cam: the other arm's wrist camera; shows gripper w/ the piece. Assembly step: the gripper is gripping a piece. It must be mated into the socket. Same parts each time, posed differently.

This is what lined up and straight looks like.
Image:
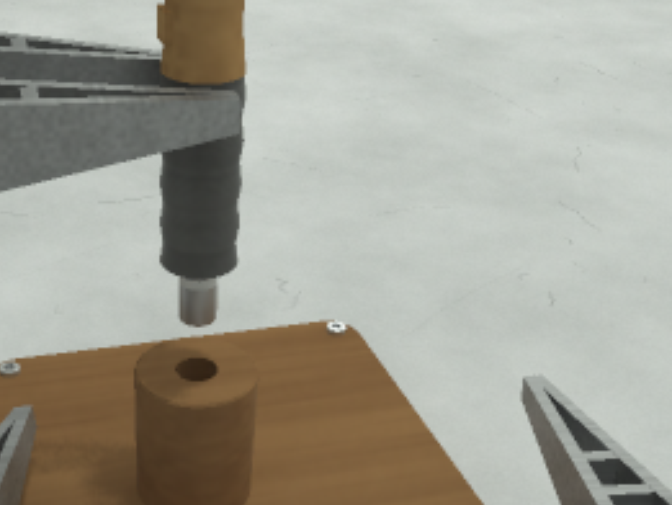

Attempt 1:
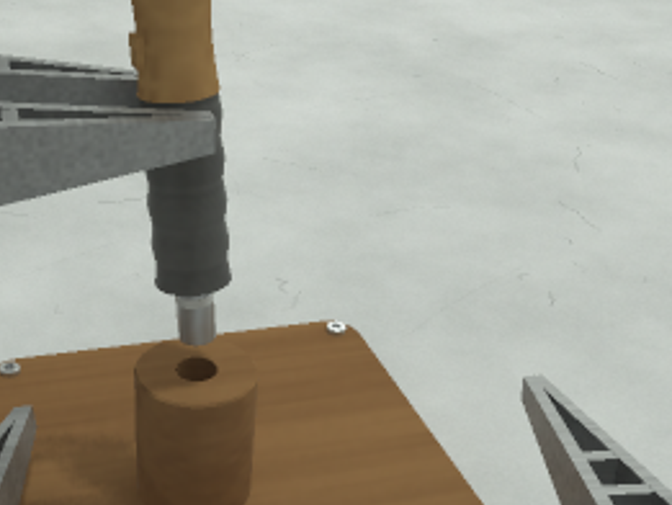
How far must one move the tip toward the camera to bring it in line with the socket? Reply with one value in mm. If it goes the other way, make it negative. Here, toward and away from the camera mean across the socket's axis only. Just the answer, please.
-0.4
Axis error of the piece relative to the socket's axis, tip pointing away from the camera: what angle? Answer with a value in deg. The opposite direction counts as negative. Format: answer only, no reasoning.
-3.9

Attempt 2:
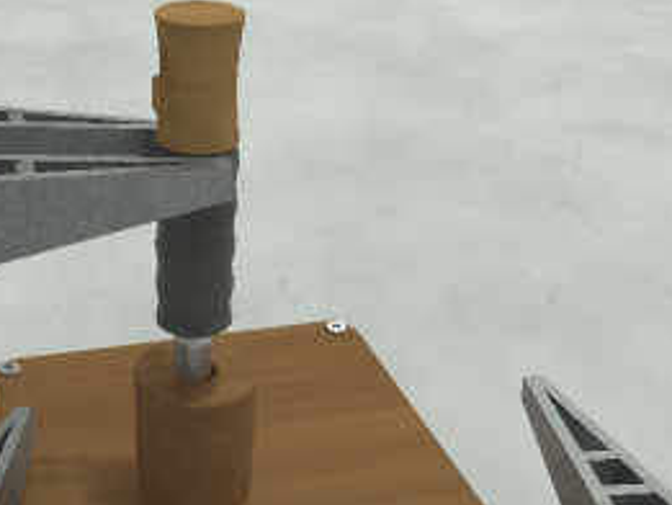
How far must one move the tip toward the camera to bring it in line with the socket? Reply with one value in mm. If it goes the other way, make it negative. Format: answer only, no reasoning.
-3.7
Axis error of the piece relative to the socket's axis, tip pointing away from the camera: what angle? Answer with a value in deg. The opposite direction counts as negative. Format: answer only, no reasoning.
0.0

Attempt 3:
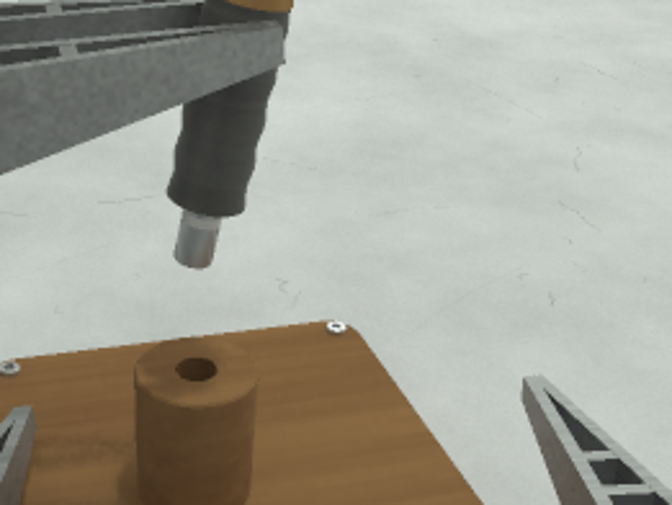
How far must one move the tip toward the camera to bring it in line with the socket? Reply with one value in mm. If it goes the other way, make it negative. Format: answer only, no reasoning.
+1.3
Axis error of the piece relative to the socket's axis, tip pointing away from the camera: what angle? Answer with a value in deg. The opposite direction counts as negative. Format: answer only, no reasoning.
-0.8

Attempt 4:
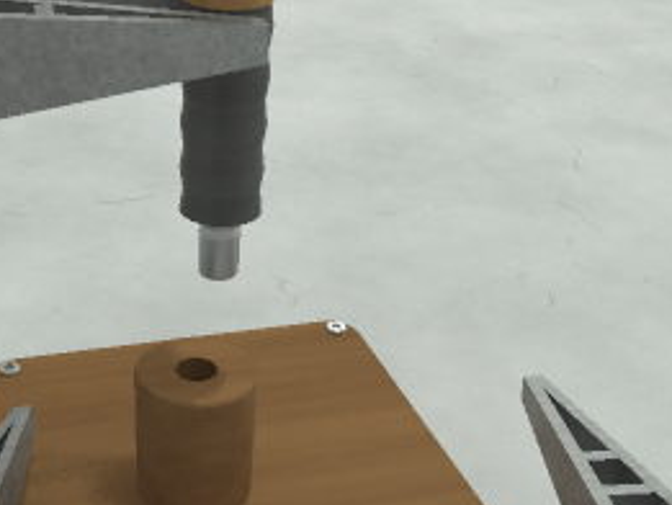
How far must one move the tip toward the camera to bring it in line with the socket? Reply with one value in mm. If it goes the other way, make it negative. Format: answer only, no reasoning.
-3.3
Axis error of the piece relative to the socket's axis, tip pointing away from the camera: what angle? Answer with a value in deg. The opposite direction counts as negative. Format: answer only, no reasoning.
0.0
